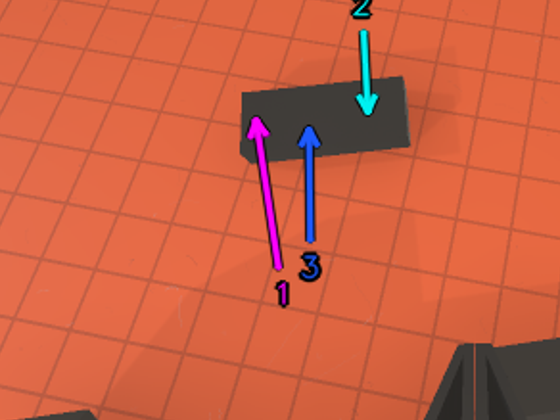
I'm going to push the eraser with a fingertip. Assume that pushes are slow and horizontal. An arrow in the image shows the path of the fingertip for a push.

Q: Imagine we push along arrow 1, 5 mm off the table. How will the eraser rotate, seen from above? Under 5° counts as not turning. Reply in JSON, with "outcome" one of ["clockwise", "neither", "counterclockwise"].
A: {"outcome": "clockwise"}
